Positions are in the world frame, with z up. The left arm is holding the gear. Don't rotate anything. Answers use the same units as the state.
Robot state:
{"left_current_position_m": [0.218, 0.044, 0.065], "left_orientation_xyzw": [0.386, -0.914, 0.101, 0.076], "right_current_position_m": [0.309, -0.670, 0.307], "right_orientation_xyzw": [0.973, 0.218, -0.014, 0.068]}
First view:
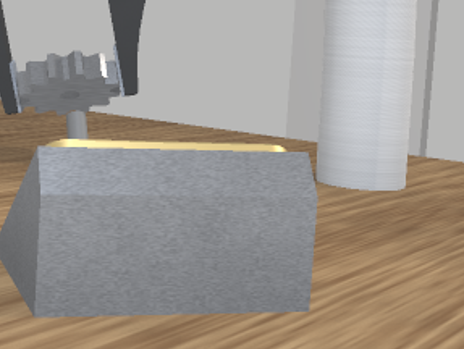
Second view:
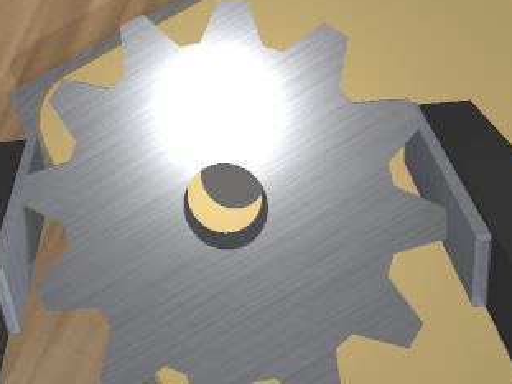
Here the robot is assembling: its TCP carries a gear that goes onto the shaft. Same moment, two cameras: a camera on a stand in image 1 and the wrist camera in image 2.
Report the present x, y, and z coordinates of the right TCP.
[0.309, -0.670, 0.307]

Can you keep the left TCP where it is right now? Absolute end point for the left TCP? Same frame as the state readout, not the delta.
[0.218, 0.044, 0.065]
